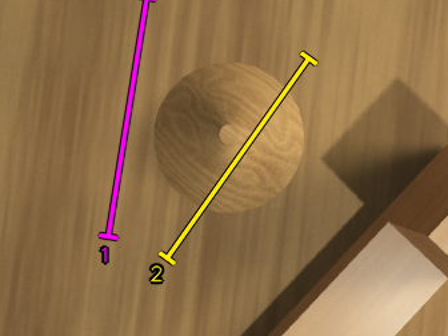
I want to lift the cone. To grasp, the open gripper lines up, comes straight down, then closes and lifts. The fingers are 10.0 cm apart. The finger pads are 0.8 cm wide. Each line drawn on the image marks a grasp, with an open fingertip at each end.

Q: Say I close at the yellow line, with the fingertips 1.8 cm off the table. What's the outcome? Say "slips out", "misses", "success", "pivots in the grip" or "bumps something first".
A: slips out
